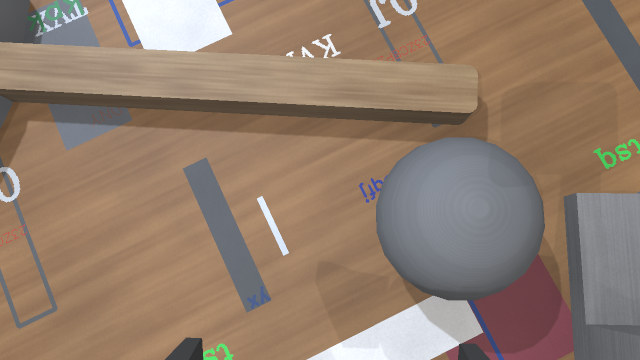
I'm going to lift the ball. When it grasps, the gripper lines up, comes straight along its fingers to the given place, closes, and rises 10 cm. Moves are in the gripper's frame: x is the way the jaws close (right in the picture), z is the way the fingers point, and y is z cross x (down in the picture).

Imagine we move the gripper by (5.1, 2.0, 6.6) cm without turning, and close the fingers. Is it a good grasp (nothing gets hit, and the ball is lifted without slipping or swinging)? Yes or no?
No

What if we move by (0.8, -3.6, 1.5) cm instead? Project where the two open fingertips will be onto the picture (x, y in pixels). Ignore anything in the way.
(237, 209) and (483, 212)

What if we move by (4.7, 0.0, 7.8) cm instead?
(360, 244) and (526, 246)

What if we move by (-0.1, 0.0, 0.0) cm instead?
(199, 349) and (455, 355)
